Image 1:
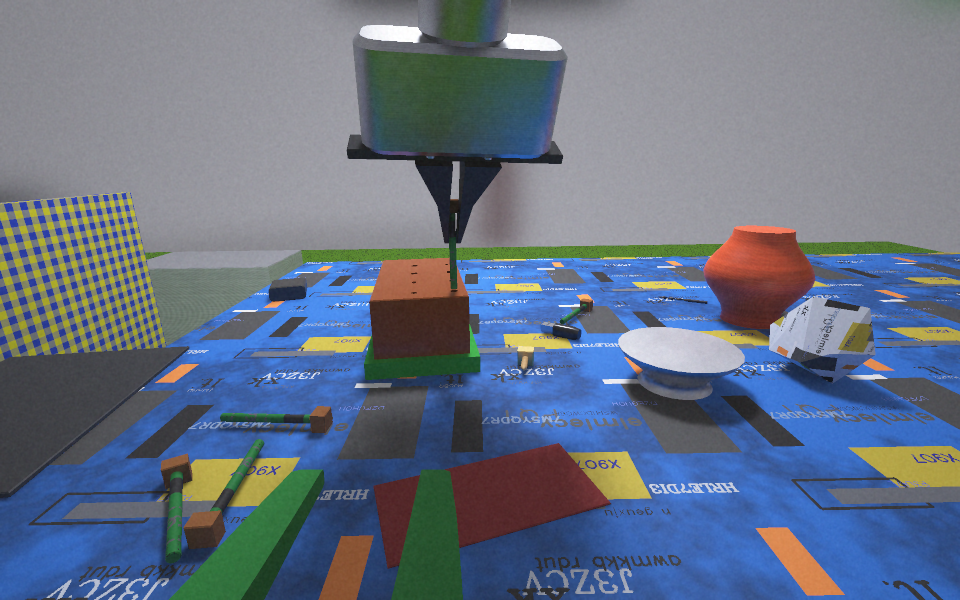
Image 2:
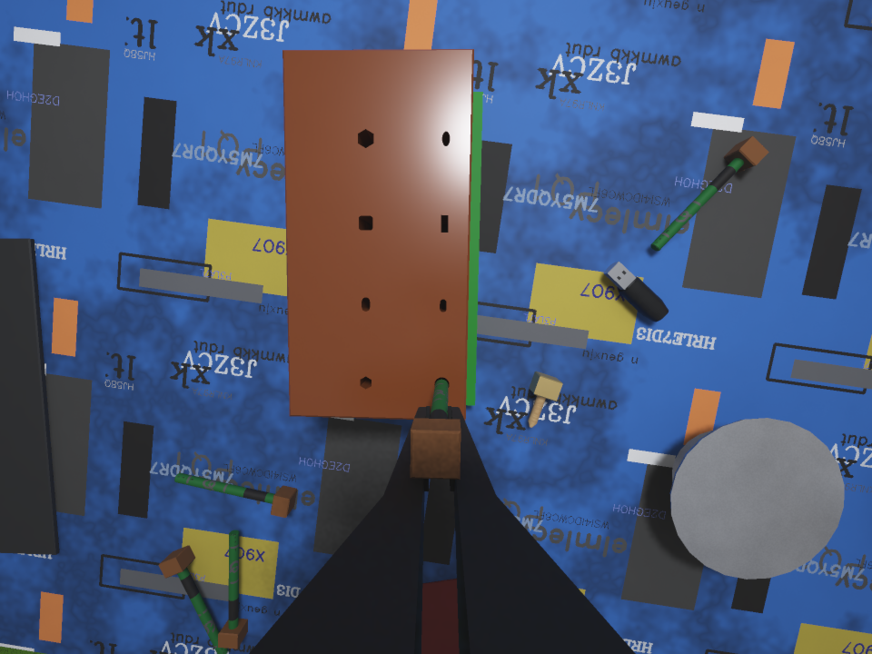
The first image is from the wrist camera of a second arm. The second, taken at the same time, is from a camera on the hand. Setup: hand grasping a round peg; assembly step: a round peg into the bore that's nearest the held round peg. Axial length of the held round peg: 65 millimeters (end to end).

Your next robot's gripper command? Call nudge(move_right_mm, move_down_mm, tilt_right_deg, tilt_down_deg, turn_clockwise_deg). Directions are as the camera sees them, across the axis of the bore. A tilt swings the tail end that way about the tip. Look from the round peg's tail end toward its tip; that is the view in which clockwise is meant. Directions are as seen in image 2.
nudge(0.0, 0.0, 0, 0, 0)
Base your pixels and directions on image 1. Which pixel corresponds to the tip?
x=453, y=288
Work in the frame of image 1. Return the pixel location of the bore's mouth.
x=454, y=290
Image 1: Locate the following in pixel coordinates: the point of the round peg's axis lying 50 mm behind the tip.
x=451, y=220
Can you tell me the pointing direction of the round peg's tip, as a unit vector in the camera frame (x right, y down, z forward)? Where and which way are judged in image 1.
[0.01, 0.96, 0.29]
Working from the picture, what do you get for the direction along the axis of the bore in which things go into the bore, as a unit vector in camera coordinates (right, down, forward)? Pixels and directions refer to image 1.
[0.01, 0.96, 0.29]
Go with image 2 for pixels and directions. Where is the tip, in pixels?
x=441, y=385
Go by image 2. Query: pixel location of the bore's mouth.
x=441, y=384
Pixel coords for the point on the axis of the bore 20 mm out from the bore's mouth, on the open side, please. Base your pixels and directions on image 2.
x=440, y=398
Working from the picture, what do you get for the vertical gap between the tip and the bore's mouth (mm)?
2 mm
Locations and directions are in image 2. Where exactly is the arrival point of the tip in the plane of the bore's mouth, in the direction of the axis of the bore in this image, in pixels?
x=441, y=384
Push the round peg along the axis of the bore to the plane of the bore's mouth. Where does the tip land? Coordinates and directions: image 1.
x=454, y=290
